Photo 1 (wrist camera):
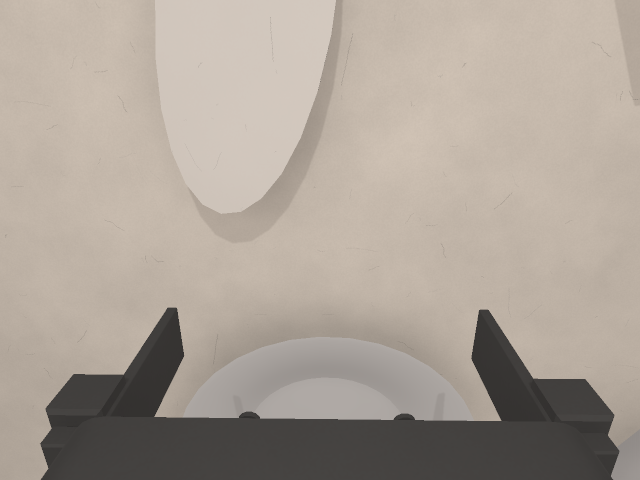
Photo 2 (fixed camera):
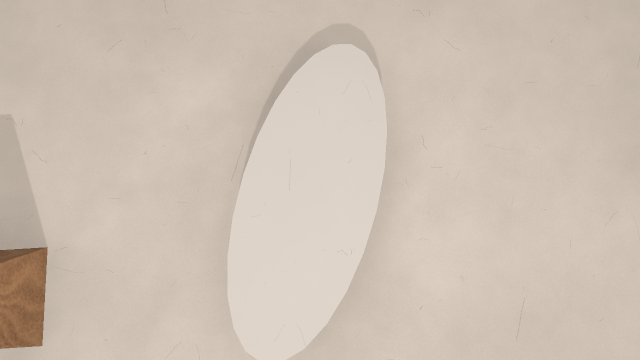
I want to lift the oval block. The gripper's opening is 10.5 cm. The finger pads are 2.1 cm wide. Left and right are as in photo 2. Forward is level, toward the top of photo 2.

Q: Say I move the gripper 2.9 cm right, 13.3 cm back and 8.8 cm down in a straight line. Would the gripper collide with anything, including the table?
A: Yes
